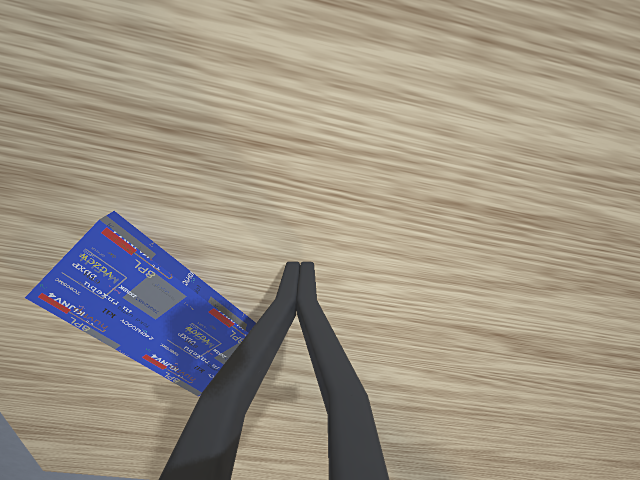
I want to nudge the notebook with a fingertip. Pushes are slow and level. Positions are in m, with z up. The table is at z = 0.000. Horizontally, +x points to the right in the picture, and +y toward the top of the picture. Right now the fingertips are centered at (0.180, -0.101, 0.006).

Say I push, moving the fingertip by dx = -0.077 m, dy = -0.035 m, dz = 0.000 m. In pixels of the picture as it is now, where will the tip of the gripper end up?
(181, 315)

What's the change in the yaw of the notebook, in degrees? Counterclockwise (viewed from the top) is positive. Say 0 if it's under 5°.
0

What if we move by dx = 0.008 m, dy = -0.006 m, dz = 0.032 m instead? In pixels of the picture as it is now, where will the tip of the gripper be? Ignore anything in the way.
(313, 320)
